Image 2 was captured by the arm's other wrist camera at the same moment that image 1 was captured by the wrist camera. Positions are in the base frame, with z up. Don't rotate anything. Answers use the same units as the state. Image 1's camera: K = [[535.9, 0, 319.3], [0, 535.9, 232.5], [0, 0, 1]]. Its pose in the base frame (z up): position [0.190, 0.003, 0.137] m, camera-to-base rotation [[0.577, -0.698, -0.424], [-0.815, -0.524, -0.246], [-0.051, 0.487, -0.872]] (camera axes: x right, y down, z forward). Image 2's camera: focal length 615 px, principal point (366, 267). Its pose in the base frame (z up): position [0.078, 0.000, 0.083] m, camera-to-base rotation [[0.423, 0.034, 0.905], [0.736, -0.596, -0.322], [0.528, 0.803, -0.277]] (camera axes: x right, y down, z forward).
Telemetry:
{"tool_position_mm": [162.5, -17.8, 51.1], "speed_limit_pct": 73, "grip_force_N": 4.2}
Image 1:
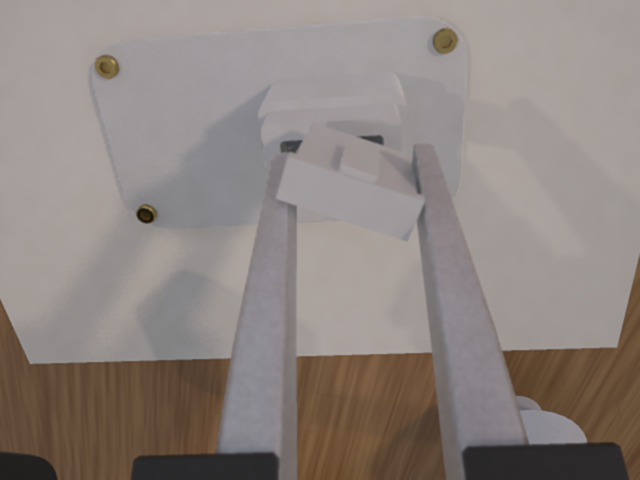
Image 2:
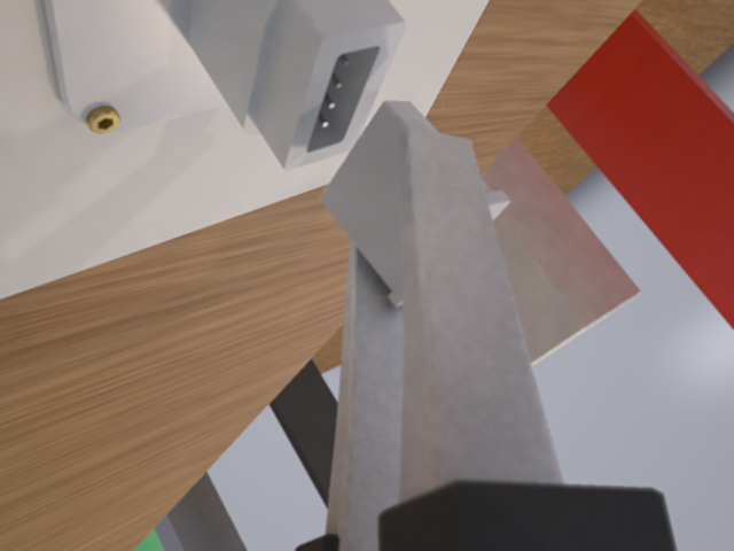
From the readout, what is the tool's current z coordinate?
51.1

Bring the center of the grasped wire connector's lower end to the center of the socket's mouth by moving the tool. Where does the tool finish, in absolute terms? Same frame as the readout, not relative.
[157.8, -15.2, 45.3]
